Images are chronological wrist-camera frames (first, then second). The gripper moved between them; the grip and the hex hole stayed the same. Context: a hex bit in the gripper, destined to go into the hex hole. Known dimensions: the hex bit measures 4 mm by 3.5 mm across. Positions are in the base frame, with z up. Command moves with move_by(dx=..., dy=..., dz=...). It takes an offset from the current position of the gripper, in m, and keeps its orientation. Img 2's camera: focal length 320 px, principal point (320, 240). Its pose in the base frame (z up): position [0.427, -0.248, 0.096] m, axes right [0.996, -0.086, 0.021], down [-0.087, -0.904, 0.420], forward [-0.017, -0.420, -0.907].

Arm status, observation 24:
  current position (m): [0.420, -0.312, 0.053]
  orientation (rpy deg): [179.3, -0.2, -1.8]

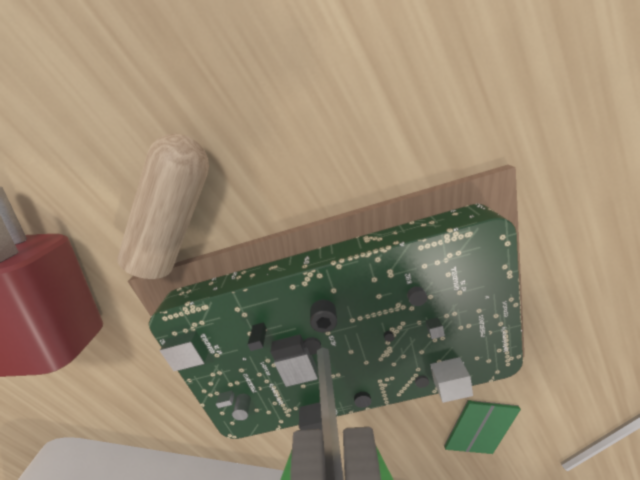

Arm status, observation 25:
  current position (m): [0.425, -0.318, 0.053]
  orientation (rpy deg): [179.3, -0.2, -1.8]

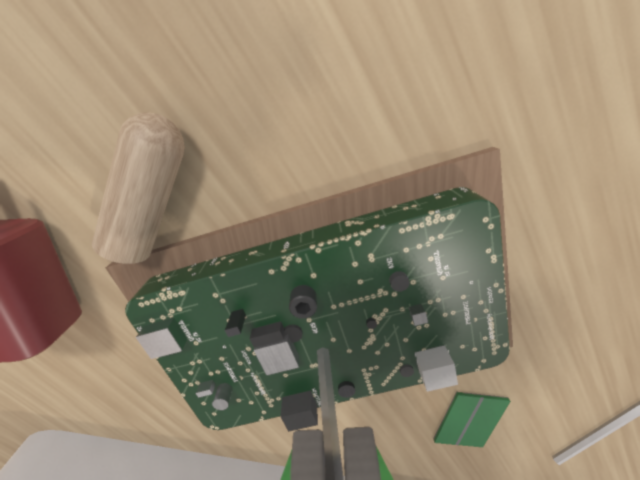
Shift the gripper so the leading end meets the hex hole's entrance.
move_by(dx=-0.004, dy=0.016, dz=0.000)
